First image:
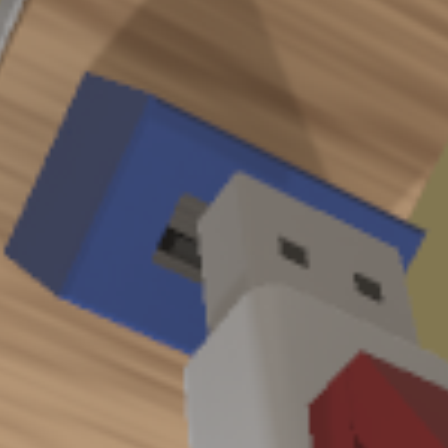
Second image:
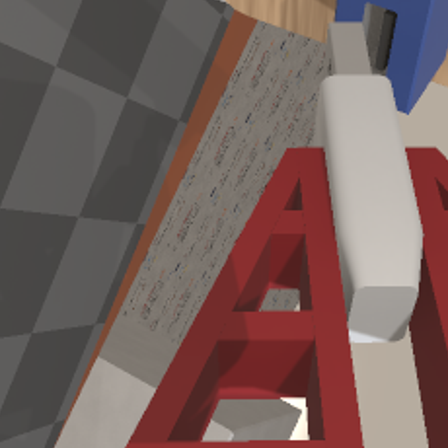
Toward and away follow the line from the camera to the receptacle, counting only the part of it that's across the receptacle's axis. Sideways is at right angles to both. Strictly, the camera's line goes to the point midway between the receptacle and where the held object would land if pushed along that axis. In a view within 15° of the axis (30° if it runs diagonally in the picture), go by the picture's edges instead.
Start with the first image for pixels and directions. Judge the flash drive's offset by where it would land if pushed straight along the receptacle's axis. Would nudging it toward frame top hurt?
Yes
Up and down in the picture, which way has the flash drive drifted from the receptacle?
Up
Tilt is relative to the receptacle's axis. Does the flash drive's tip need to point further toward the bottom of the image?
Yes
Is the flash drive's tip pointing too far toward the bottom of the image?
No
